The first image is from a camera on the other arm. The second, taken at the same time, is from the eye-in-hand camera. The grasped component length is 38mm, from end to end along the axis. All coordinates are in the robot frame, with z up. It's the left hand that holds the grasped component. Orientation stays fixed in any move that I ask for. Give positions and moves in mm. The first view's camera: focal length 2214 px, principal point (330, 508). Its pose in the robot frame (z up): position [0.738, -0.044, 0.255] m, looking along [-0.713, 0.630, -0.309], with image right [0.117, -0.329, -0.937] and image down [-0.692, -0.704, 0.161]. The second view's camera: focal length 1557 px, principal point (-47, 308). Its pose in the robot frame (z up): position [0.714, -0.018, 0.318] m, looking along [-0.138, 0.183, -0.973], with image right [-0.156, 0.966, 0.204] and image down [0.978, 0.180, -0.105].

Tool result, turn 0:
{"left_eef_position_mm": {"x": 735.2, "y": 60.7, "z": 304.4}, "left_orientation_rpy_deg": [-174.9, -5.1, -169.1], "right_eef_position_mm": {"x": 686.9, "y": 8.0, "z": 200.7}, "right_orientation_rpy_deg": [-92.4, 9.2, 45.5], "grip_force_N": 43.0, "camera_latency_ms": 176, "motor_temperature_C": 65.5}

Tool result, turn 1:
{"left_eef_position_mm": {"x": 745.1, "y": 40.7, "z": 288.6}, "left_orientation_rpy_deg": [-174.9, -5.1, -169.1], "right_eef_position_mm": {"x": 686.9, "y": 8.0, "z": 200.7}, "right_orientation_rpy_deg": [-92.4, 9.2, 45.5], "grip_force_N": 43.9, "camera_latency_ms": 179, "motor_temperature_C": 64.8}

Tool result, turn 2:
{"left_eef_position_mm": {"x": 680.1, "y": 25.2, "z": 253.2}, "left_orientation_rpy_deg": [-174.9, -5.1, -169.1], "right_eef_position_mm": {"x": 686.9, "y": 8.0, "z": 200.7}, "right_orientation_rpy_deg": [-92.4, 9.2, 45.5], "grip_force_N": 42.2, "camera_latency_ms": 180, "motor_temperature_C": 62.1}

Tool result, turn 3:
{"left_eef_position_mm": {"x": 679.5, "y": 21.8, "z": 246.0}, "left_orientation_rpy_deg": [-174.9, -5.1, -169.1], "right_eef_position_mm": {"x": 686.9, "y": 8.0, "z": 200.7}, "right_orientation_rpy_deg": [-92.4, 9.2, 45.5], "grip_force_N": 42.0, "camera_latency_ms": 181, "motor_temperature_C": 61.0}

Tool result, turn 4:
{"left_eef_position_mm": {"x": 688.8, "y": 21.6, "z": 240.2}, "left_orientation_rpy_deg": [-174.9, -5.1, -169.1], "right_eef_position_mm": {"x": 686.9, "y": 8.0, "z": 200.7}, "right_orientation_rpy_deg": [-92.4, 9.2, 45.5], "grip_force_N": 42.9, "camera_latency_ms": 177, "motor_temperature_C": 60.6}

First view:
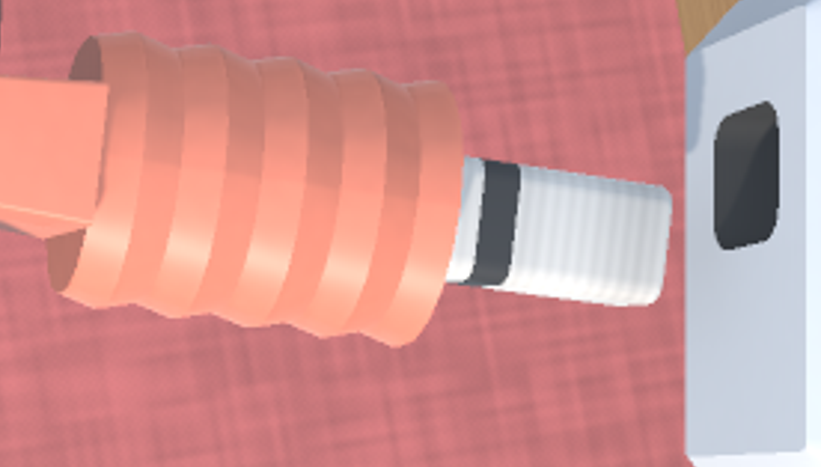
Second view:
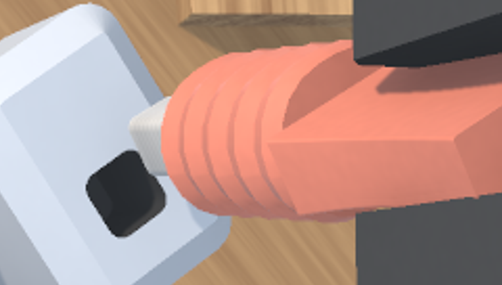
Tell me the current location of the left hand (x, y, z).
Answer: {"x": 688.8, "y": 21.6, "z": 240.2}

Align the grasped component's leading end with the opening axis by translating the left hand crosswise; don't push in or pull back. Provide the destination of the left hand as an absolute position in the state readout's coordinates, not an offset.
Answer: {"x": 693.0, "y": 20.8, "z": 239.9}
